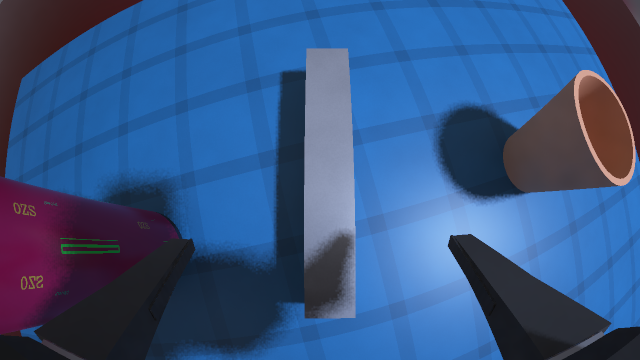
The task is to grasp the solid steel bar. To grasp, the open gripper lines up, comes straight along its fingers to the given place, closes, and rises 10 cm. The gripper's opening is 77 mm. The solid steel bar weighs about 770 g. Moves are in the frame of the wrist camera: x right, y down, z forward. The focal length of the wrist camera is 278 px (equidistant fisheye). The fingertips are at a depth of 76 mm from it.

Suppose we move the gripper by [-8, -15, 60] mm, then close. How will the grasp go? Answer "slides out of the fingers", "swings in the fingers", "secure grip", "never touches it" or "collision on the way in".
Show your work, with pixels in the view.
Open fingertips: [229, 189] and [381, 187]
Their height above the table: 23 mm
Way in: clear.
The fingers overlap it by 9 mm from their tips.
Width at the pads: 24 mm
Once gripped, the pads press on it head-on.
Weight: about 770 g
Center of mass: [328, 175]
The pads can hold that.
Answer: secure grip

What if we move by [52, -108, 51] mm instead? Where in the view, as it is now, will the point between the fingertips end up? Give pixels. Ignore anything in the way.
[415, 16]

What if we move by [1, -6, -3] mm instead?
[325, 227]

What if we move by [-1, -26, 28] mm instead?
[317, 160]

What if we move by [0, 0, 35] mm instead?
[321, 226]
